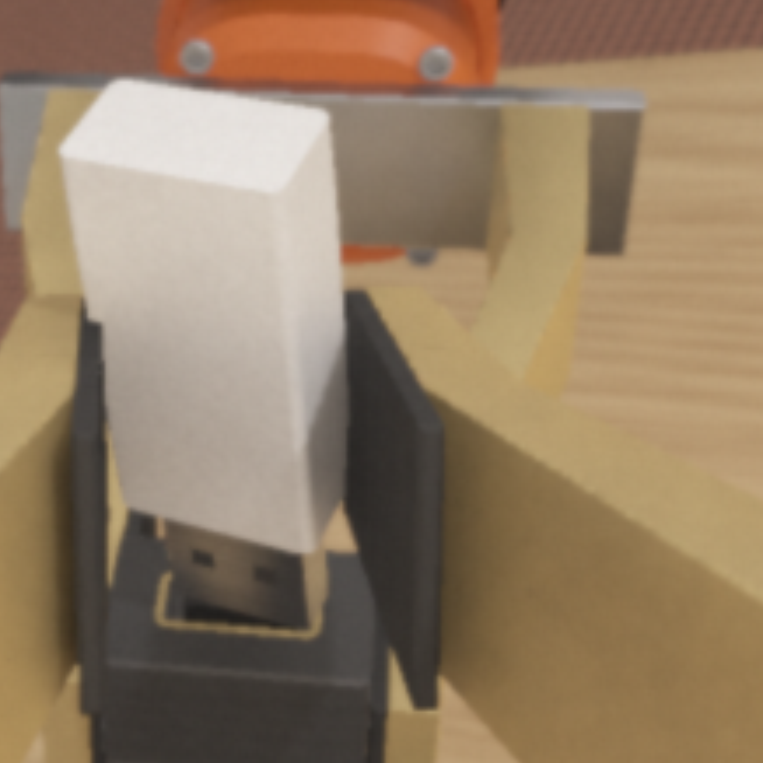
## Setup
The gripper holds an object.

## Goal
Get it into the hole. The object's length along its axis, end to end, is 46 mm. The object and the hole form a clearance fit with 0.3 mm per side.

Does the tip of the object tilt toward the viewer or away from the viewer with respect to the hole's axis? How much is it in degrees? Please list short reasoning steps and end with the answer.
Tip at (250, 593)
30 mm back along its center line: (216, 317)
If it were straight, that would be at (251, 305)
The difference has a component of 11.1 px toward the viewer
At about 8.68 px/mm, that's 11.1 / 8.68 = 1.3 mm
Its rear end leans asin(1.3 / 30) = 2° that way, so its tip points away from the viewer
Answer: 2° away
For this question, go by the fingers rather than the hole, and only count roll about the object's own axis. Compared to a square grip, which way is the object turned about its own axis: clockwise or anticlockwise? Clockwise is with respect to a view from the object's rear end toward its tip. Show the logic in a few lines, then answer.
Across its tip, its midline runs from (184, 574) to (319, 612)
Square in the fingers, that would run from (177, 600) to (324, 587)
So it's rolled about 26° clockwise
Answer: Clockwise
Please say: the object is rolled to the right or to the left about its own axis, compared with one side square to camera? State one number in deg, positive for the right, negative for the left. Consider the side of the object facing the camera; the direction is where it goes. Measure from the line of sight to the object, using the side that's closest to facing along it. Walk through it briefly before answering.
Across its tip, its midline runs from (184, 574) to (319, 612)
Square to the camera, that would run from (177, 601) to (324, 585)
So it's rolled about 28° to the left
Answer: -28
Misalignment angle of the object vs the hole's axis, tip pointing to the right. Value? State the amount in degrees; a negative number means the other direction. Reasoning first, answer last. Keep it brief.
Tip at (250, 593)
30 mm back along its center line: (216, 317)
If it were straight, that would be at (251, 305)
The difference has a component of 35.1 px to the left
At about 14.09 px/mm, that's 35.1 / 14.09 = 2.5 mm
Its rear end leans asin(2.5 / 30) = 5° that way, so its tip points to the right
Answer: +5
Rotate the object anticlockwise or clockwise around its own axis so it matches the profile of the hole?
Anticlockwise
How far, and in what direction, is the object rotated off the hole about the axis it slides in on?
18 degrees clockwise
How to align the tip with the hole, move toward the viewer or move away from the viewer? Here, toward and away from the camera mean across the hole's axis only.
Away
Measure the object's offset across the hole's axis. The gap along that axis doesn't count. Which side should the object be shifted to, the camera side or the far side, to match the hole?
The far side, 2.9 mm.
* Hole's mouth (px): (239, 604)
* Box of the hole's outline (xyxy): [162, 577, 315, 632]
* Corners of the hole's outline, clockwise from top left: (169, 577), (315, 588), (312, 632), (162, 620)
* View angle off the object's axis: 41°
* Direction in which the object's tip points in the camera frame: [0.15, 0.75, 0.65]
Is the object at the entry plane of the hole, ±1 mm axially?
No
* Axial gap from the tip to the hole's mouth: 4.5 mm
